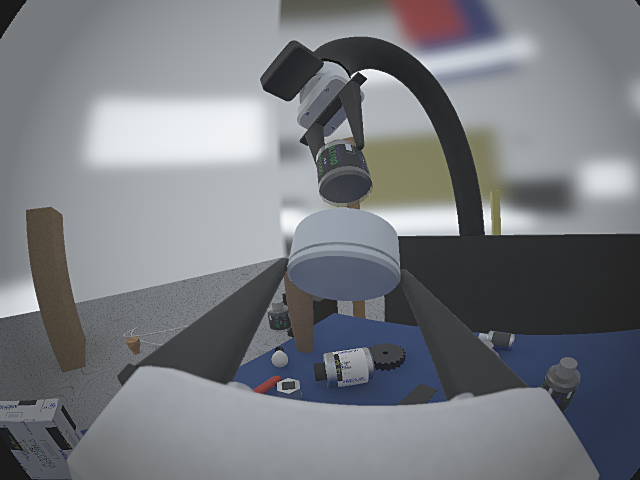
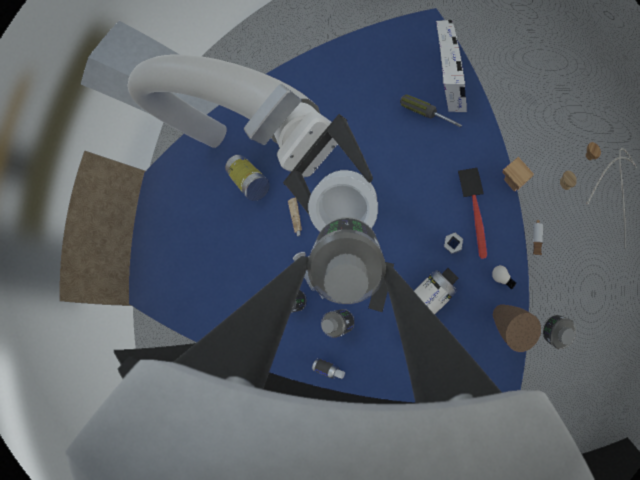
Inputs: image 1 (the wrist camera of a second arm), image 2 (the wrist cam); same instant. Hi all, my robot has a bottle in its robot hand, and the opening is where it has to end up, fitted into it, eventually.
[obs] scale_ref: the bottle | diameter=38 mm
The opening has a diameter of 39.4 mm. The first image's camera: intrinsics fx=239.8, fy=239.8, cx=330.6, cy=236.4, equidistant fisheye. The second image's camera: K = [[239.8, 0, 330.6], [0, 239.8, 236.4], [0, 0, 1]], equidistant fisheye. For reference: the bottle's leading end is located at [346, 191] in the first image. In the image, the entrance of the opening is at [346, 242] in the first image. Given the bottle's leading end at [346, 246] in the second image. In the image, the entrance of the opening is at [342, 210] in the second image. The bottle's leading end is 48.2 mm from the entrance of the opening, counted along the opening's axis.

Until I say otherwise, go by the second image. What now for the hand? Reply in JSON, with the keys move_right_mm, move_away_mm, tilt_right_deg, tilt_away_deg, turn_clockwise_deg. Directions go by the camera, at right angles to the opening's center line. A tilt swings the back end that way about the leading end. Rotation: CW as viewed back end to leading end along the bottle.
{"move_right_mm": -9.6, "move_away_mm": -3.5, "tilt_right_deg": -3, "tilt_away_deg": 11, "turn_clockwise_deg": 0}
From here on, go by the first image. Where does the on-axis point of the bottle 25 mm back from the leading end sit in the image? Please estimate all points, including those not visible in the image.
[341, 168]
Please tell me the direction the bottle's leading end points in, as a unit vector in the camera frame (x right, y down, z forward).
[0.10, 0.85, -0.52]
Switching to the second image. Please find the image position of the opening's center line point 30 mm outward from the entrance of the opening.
[337, 225]
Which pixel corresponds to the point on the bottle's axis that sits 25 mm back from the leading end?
[346, 261]
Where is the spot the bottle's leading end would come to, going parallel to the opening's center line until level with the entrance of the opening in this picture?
[353, 217]
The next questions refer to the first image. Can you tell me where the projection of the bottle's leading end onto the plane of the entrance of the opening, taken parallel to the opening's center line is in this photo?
[342, 251]
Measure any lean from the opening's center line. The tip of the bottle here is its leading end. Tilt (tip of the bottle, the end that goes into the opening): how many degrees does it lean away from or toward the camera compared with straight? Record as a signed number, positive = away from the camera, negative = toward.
3°
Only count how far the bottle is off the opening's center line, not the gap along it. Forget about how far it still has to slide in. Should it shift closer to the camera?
Yes
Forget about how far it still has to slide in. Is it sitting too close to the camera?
No
